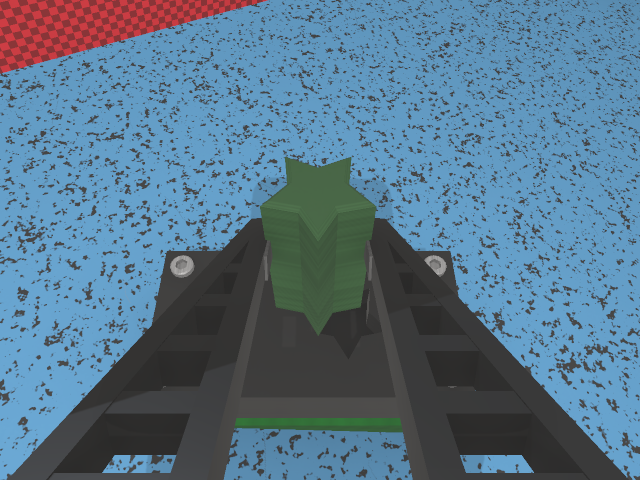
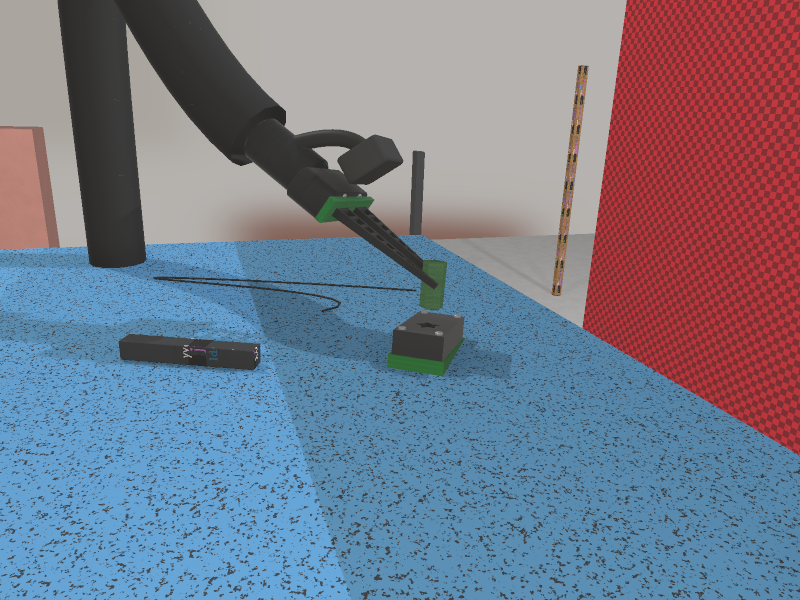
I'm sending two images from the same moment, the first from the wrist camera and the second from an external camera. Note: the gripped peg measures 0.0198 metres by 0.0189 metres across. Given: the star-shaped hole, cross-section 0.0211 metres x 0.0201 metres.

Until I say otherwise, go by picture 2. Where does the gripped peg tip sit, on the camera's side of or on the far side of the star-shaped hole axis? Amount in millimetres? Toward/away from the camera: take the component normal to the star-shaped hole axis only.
far side, 7.4 mm
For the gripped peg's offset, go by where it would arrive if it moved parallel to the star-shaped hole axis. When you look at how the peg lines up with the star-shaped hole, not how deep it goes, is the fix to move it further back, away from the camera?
No
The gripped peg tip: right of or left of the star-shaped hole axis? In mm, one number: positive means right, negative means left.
1.5
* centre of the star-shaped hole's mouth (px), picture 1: (346, 318)
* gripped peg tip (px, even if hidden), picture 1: (318, 296)
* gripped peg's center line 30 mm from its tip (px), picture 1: (318, 222)
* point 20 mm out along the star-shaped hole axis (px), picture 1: (351, 281)
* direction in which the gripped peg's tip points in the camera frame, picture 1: [0.00, 0.57, 0.82]
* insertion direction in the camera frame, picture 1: [0.00, 0.56, 0.83]
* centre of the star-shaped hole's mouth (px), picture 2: (427, 325)
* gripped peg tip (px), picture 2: (431, 308)
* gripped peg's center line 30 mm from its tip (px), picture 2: (434, 272)
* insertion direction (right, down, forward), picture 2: [-0.07, 0.98, 0.19]
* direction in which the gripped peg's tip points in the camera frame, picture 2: [-0.09, 0.98, 0.20]
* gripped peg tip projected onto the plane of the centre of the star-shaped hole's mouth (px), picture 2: (429, 323)
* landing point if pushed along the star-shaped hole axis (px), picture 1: (318, 319)
